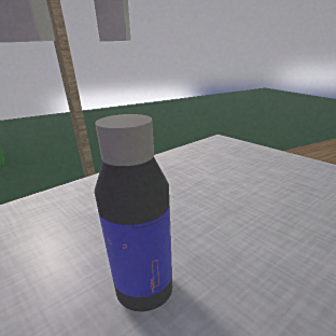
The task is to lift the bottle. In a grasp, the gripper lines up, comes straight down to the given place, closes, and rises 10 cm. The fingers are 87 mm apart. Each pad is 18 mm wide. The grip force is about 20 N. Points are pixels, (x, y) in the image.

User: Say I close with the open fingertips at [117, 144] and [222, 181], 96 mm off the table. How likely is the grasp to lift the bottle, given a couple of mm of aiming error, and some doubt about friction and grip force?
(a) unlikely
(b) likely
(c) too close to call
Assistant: a
